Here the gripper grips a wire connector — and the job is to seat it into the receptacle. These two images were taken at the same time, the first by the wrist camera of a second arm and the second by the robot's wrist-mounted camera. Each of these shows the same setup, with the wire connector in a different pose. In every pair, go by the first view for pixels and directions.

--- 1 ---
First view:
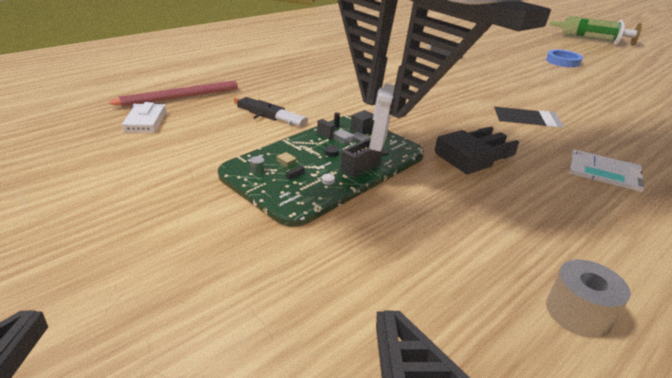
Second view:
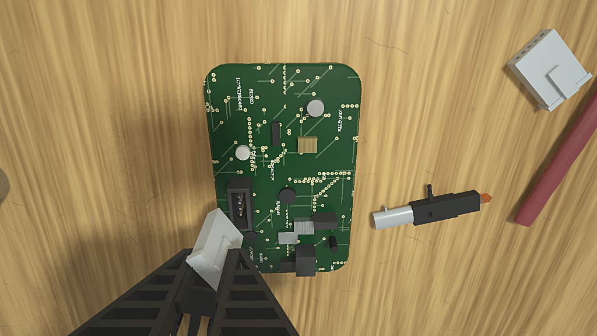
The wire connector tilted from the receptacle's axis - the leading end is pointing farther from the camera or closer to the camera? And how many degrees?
Closer, 2.5 degrees

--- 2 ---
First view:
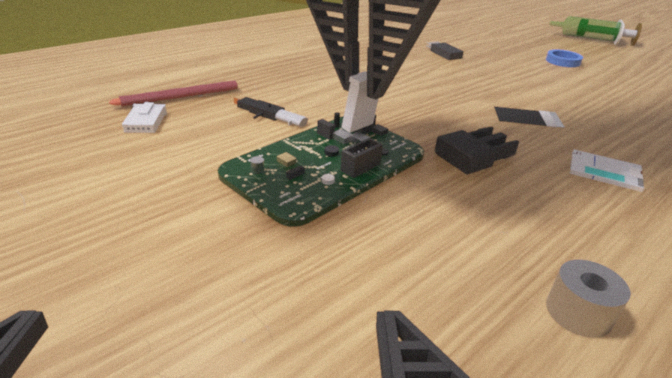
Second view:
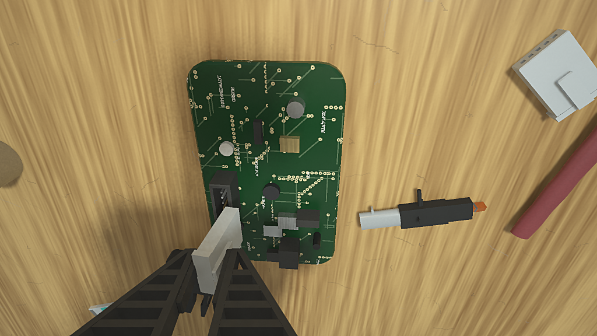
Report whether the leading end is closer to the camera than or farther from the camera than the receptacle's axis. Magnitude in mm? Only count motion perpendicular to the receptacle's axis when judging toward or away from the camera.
Farther, 6.4 mm
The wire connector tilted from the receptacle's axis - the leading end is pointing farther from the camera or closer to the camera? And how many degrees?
Farther, 3.5 degrees

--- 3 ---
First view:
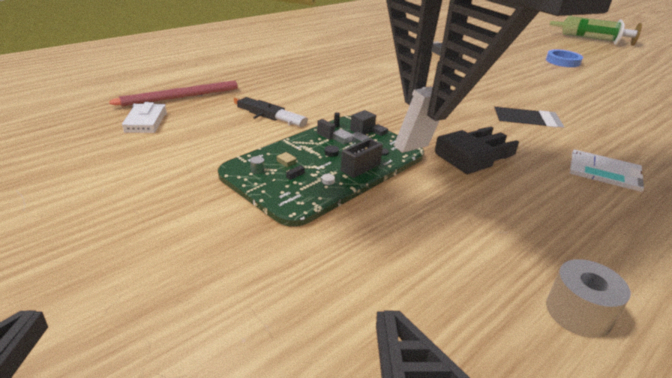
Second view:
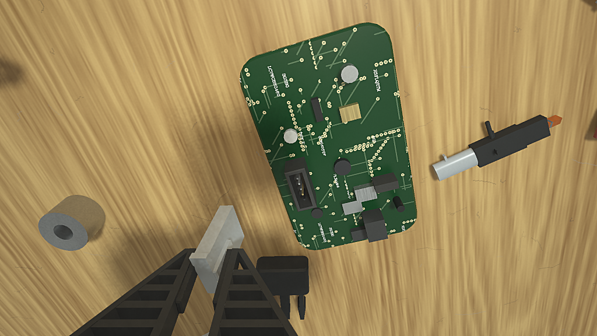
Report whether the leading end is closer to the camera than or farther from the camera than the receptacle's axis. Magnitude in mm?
Closer, 16.3 mm
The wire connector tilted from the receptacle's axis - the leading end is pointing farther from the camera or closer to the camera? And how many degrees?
Farther, 1.8 degrees

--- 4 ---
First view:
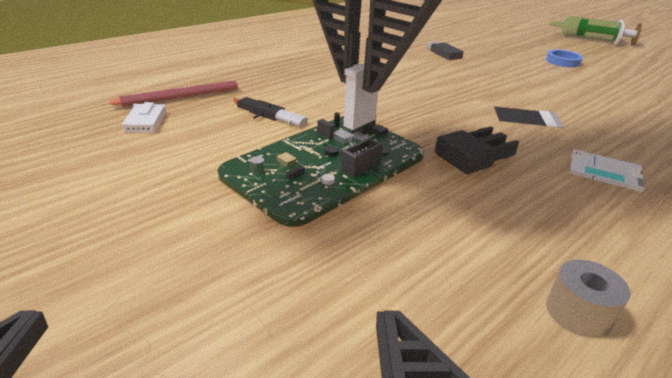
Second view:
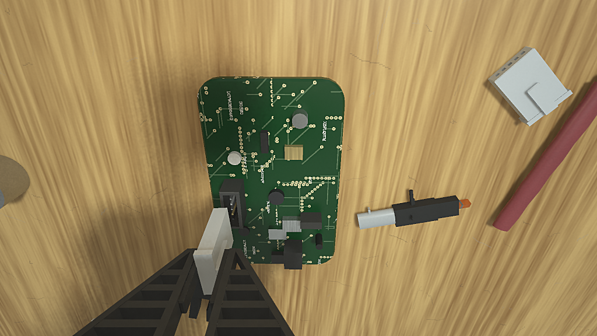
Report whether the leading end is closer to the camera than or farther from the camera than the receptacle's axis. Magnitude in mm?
Closer, 2.4 mm
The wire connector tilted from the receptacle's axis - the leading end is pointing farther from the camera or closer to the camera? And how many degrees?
Closer, 1.0 degrees

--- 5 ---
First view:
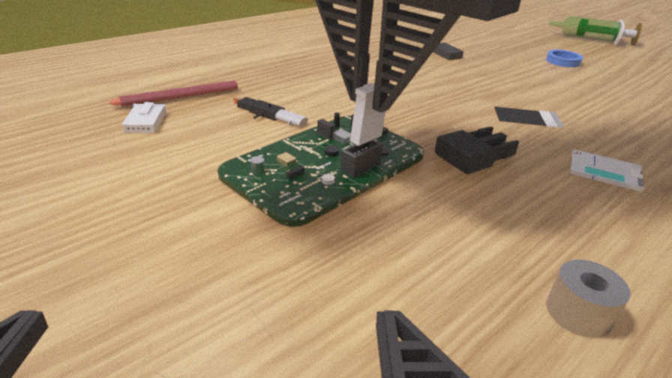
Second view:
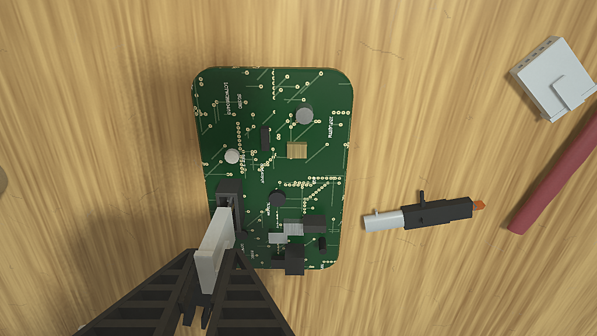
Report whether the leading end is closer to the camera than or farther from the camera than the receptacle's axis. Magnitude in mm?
Farther, 1.2 mm
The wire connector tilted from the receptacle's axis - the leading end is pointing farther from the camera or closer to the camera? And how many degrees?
Farther, 0.5 degrees

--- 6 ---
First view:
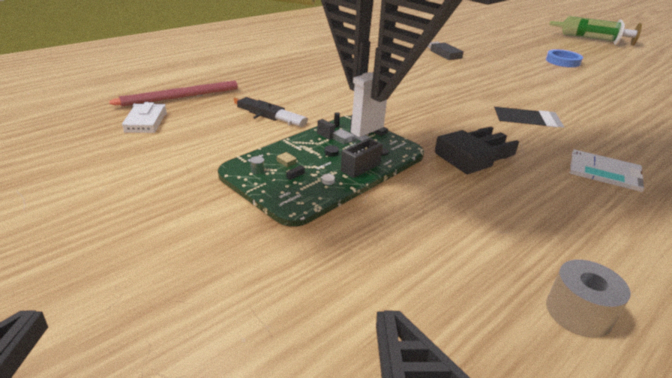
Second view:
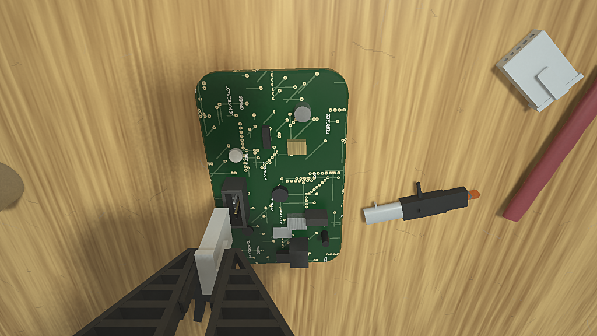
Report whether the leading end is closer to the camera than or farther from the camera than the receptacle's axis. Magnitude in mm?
Closer, 1.7 mm
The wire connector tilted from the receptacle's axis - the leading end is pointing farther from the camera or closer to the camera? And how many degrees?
0.0 degrees
